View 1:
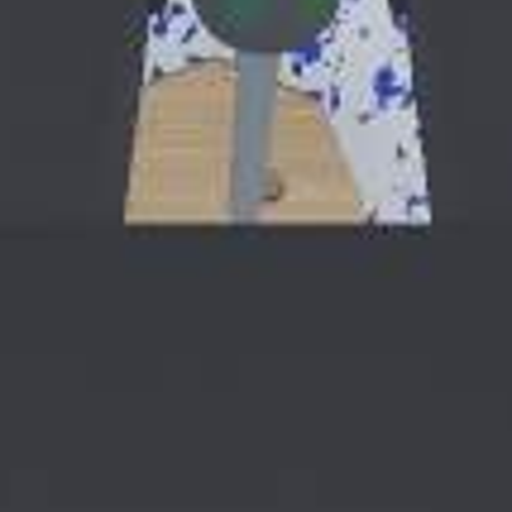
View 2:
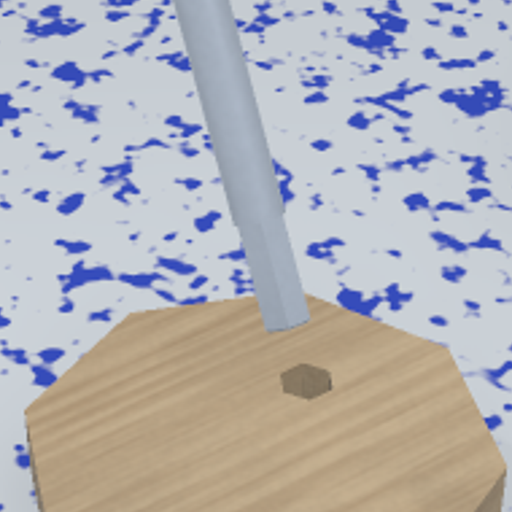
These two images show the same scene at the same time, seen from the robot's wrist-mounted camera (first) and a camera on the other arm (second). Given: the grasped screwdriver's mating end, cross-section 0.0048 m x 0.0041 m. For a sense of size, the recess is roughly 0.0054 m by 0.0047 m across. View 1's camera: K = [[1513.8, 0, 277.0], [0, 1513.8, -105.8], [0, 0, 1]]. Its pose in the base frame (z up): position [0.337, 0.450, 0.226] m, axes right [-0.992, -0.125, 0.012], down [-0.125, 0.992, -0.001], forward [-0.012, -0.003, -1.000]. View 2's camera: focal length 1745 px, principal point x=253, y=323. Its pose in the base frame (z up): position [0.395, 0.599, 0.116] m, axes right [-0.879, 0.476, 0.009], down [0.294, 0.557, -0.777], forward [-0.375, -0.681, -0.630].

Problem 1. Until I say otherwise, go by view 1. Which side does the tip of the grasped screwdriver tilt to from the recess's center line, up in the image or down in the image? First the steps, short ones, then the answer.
Tip at x=244, y=210
50 mm back along its center line: x=258, y=59
If it were straight, that would be at x=239, y=309
The difference has a component of 237.6 px up in the image
At about 9.32 px/mm, that's 237.6 / 9.32 = 25.5 mm
Its tail end leans asin(25.5 / 50) = 31° that way, so its tip points down in the image
Answer: Down
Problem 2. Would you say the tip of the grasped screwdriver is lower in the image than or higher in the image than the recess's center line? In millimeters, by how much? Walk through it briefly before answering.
Tip at x=244, y=210, recess at x=269, y=187
Gap along the axis ≈ 9.4 mm
Pushed straight in, it lands at x=245, y=197
Its miss has a component of 9.9 px down in the image
Scale that way ≈ 6.93 px/mm
Offset = 9.9 / 6.93 = 1.4 mm
Answer: Lower, 1.4 mm
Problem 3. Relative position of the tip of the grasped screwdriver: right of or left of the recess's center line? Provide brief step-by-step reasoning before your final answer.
Tip at x=244, y=210, recess at x=269, y=187
Gap along the axis ≈ 9.4 mm
Pushed straight in, it lands at x=245, y=197
Its miss has a component of 23.8 px left
Scale that way ≈ 6.93 px/mm
Offset = 23.8 / 6.93 = 3.4 mm
Answer: Left
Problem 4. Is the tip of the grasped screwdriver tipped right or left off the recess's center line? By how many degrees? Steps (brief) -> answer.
Tip at x=244, y=210
50 mm back along its center line: x=258, y=59
If it were straight, that would be at x=239, y=309
The difference has a component of 18.6 px right
At about 9.32 px/mm, that's 18.6 / 9.32 = 2.0 mm
Its tail end leans asin(2.0 / 50) = 2° that way, so its tip points left
Answer: Left, 2°
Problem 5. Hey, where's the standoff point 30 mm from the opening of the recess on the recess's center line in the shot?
x=270, y=233
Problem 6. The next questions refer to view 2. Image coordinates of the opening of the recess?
x=306, y=381
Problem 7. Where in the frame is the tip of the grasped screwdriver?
x=288, y=325
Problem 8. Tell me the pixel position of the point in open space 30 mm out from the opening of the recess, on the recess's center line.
x=316, y=111
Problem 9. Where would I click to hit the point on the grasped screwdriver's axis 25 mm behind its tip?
x=215, y=54
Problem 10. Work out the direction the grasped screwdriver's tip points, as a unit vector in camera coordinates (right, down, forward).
[0.26, 0.94, 0.20]
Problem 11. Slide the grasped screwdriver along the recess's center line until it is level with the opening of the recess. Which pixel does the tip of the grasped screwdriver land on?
x=286, y=403
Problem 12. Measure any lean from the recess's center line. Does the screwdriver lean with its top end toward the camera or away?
away
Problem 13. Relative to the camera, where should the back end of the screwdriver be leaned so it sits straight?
Toward the camera
